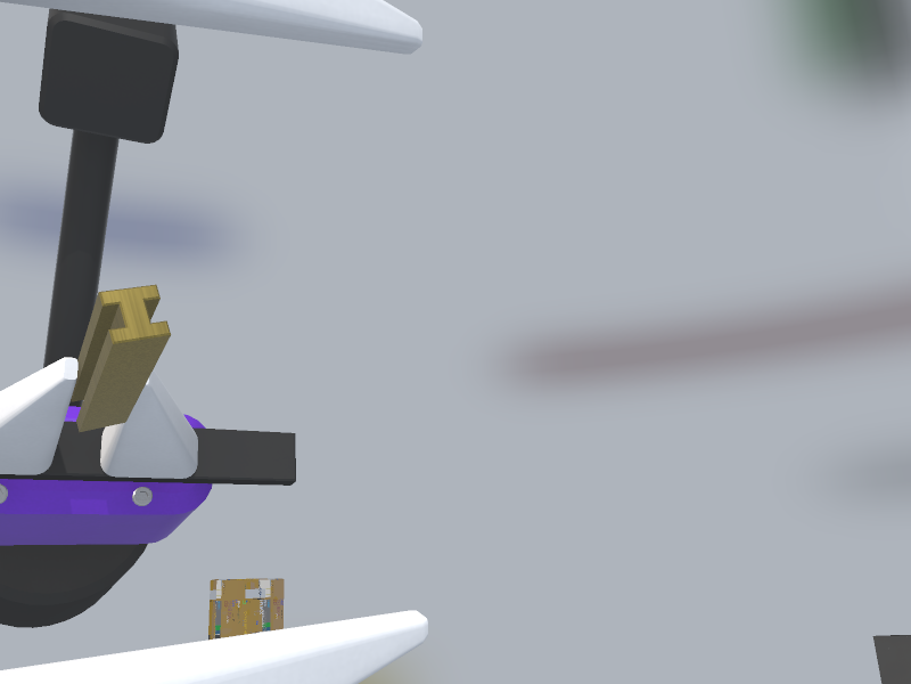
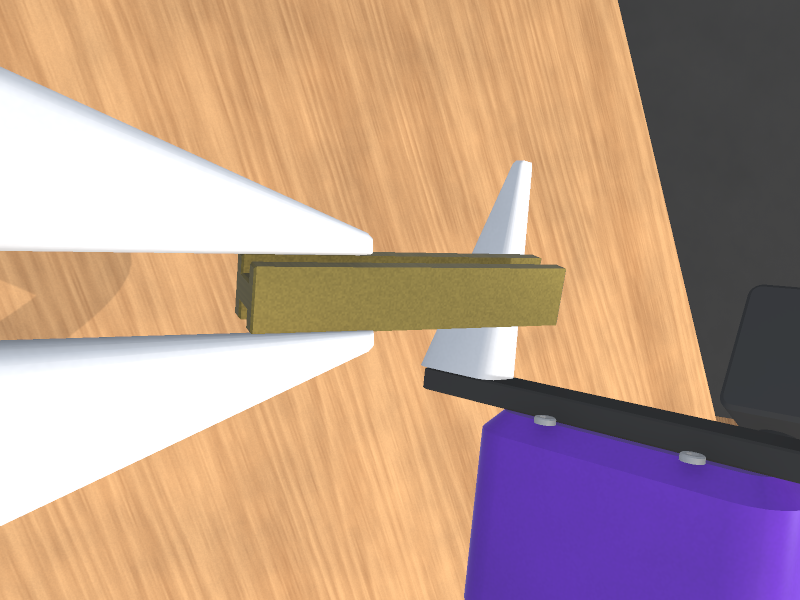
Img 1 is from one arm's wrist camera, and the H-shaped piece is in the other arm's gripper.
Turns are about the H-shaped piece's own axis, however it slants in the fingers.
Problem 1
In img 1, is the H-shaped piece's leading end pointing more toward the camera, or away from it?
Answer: Toward
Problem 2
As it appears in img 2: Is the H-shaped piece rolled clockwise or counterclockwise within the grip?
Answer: Clockwise
